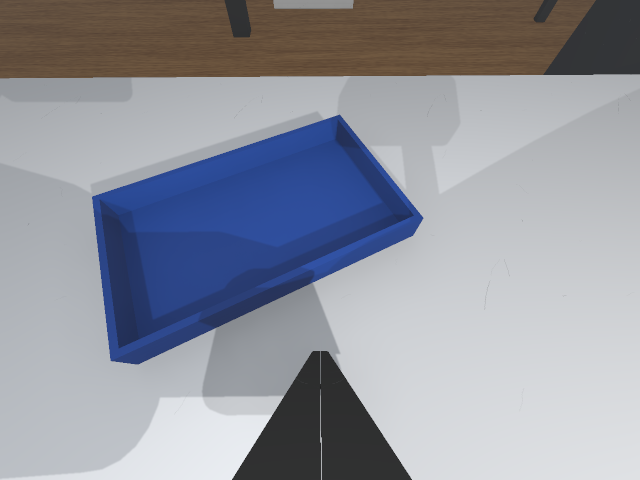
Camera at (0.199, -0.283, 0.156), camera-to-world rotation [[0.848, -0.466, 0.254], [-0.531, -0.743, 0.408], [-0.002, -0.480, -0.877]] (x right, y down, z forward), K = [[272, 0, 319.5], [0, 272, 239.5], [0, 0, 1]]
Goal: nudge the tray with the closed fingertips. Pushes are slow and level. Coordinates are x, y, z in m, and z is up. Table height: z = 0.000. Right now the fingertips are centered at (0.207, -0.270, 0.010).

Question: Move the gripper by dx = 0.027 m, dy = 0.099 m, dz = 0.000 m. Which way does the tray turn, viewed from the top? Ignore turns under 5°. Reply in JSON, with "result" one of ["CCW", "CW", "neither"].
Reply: {"result": "CCW"}

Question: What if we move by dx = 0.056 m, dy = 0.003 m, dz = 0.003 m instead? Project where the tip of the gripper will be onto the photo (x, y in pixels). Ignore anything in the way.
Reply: (404, 289)
